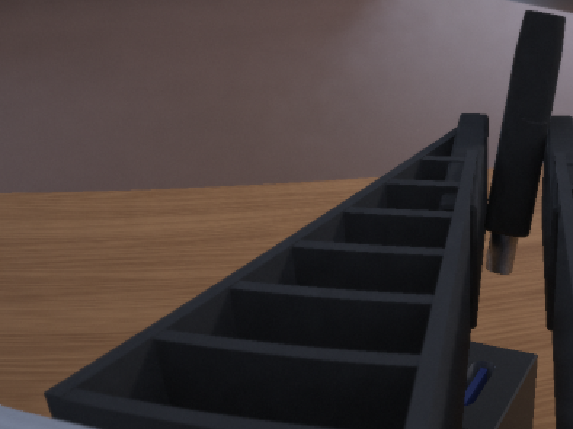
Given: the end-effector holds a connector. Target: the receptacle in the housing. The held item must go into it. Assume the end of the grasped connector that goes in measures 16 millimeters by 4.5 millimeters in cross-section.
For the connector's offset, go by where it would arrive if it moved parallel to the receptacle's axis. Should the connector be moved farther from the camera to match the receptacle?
No
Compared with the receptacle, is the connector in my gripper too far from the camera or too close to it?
It's too far from the camera.
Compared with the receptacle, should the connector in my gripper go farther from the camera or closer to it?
It should go closer to the camera.
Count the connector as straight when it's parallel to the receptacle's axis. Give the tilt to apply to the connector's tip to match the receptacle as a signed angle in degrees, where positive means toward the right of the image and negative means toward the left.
+8°
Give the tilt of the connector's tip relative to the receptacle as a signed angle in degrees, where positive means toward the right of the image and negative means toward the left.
-8°
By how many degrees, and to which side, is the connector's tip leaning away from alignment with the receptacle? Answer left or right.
8 degrees, left
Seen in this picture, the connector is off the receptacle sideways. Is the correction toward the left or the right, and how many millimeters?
Toward the left, 3.8 mm
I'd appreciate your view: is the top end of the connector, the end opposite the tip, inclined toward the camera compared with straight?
No
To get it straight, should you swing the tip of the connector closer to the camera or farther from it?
farther
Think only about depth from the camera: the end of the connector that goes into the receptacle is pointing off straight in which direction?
Toward the camera
